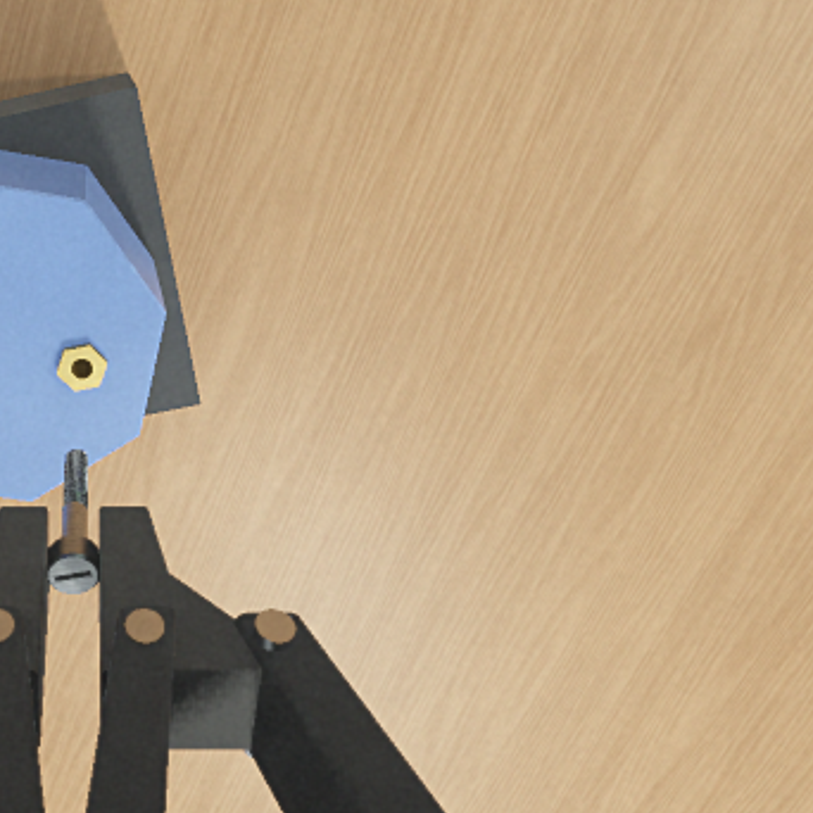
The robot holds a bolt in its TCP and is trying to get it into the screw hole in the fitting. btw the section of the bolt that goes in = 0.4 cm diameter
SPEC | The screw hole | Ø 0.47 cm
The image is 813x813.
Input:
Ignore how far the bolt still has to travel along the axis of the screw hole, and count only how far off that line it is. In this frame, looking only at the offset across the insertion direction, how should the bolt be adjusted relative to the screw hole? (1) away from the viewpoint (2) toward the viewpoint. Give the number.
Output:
1
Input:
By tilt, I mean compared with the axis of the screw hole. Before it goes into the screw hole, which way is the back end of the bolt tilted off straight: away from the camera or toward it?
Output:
The back end is tilted 7° away from the camera.
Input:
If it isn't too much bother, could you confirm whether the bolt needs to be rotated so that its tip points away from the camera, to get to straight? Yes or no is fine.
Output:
Yes
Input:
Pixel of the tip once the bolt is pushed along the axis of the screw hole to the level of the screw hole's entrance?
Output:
(79, 365)
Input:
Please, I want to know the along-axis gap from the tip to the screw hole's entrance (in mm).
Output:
36.4 mm
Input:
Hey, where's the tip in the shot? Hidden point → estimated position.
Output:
(76, 457)
